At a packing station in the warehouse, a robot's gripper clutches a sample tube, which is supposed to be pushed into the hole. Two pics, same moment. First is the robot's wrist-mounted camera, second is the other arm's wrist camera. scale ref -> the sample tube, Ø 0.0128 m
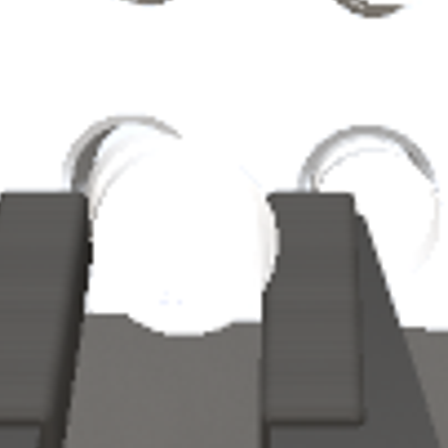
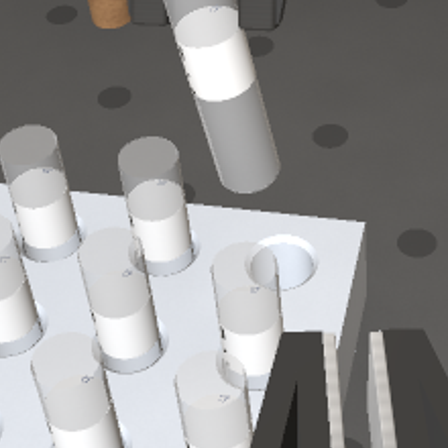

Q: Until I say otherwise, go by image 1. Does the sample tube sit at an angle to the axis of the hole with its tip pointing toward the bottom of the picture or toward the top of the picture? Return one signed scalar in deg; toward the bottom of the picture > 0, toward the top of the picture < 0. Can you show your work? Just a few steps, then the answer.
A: Tip at (151, 196)
50 mm back along its center line: (184, 241)
If it were straight, that would be at (89, 251)
The difference has a component of 9.4 px toward the top of the picture
At about 14.28 px/mm, that's 9.4 / 14.28 = 0.7 mm
Its rear end leans asin(0.7 / 50) = 1° that way, so its tip points toward the bottom of the picture
Answer: 1
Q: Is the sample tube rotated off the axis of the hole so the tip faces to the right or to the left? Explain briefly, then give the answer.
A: Tip at (151, 196)
50 mm back along its center line: (184, 241)
If it were straight, that would be at (89, 251)
The difference has a component of 94.4 px to the right
At about 14.21 px/mm, that's 94.4 / 14.21 = 6.6 mm
Its rear end leans asin(6.6 / 50) = 8° that way, so its tip points to the left
Answer: left
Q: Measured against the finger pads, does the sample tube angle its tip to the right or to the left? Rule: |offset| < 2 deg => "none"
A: left
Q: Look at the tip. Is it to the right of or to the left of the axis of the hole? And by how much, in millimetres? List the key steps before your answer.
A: Tip at (151, 196), hole at (131, 185)
Gap along the axis ≈ 27.5 mm
Pushed straight in, it lands at (171, 178)
Its miss has a component of 40.9 px to the right
Scale that way ≈ 8.76 px/mm
Offset = 40.9 / 8.76 = 4.7 mm
Answer: right, 4.7 mm
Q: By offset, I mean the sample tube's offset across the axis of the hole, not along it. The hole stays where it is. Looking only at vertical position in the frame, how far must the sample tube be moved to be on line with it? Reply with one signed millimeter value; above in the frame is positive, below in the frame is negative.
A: -0.8 mm
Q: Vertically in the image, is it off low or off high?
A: High
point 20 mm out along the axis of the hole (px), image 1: (112, 199)
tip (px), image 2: (250, 173)
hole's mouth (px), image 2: (281, 262)
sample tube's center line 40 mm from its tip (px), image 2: (205, 20)
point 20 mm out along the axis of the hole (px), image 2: (275, 198)
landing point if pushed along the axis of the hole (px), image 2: (260, 263)
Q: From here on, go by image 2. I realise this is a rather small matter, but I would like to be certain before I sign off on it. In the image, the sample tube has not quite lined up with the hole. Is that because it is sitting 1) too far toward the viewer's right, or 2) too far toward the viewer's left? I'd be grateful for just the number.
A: 2
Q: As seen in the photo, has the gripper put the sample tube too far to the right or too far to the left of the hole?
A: It has put it too far to the left.
